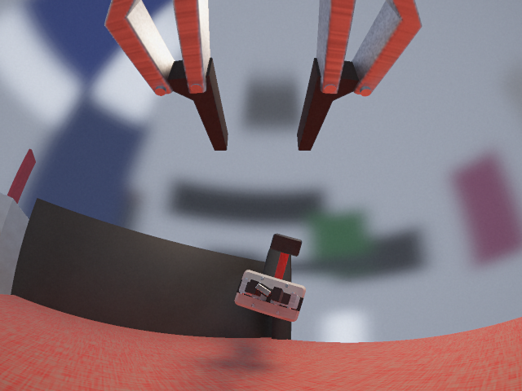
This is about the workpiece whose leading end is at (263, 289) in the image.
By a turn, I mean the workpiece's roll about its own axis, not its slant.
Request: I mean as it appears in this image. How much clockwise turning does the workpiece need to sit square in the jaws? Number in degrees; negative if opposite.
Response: -17.3
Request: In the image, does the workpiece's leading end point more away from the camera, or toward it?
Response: Toward
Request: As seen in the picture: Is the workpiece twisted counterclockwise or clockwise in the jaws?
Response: Clockwise
